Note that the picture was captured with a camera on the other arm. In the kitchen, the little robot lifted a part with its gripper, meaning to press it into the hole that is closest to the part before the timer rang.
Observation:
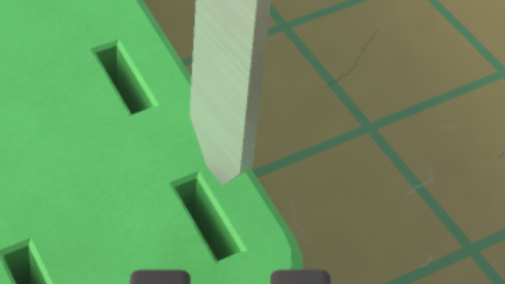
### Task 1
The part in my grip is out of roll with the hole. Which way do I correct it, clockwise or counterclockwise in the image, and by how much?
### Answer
Clockwise, by 7°.

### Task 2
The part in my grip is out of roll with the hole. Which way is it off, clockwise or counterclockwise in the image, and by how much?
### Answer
Counterclockwise, by 7°.

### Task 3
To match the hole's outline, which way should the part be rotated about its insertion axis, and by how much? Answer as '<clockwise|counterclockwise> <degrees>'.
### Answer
clockwise 7

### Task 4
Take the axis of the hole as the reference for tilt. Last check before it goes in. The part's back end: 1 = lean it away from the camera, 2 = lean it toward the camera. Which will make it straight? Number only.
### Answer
2

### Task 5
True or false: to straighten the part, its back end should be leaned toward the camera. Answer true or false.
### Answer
true

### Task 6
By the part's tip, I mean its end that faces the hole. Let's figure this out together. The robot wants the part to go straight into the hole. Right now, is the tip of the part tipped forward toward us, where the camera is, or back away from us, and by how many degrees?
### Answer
Forward toward us, 2 degrees.

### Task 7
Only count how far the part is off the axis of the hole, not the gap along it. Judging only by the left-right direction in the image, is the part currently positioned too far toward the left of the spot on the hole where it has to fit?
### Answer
No

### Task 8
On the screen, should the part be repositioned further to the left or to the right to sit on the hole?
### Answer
It should be repositioned further to the left.

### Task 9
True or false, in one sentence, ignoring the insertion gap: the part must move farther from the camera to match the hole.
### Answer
False, it must not move farther from the camera.
